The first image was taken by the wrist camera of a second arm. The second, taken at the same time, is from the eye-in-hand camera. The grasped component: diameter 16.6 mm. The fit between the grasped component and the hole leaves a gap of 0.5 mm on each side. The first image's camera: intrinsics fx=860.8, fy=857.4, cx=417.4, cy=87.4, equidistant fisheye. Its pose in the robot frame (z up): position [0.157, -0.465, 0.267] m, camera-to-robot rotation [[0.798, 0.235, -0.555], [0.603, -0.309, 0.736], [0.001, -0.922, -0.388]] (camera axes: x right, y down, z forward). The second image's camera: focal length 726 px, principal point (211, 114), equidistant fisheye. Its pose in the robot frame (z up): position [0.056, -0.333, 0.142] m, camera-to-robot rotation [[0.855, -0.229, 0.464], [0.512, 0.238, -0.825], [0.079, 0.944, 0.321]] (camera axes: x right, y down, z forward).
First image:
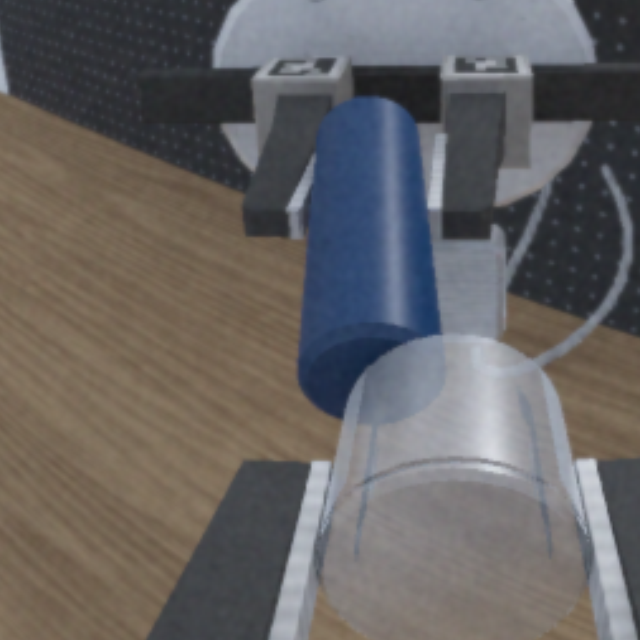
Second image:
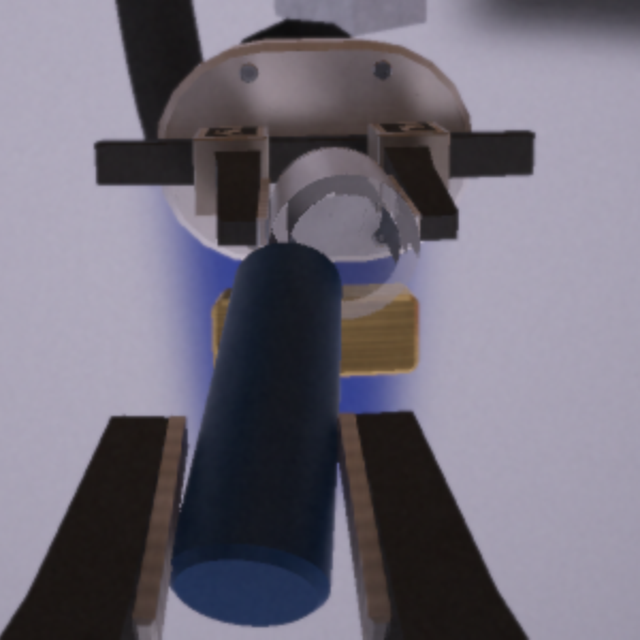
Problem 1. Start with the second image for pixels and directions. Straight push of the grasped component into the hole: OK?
No. Swing the grasped component's rear end 7° right and 15° to the near side, pivoting on its leading end. Shift the grasped component 10 mm right and 3 mm to the near side. Then slide it straight in.
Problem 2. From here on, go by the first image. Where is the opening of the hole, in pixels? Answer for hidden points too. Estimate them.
(453, 428)
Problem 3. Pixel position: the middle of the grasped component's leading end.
(371, 383)
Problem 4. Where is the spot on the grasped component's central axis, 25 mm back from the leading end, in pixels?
(369, 248)
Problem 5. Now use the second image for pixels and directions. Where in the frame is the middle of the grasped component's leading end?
(288, 282)
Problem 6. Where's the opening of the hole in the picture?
(344, 249)
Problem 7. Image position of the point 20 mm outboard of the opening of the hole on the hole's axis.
(358, 296)
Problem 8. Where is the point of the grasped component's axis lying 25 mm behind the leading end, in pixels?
(274, 397)
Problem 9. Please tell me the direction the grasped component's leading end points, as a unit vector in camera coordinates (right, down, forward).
[0.16, -0.39, 0.91]
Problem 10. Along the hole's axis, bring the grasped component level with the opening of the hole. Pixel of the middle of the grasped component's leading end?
(288, 277)
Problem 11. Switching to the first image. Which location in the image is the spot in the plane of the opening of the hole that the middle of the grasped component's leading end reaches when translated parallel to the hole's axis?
(370, 393)
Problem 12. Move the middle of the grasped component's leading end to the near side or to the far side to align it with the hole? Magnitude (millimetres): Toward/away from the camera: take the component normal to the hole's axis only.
4 mm to the far side
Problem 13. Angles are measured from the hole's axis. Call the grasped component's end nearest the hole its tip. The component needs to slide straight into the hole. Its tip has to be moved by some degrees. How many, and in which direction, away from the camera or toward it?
15 degrees, toward the camera.
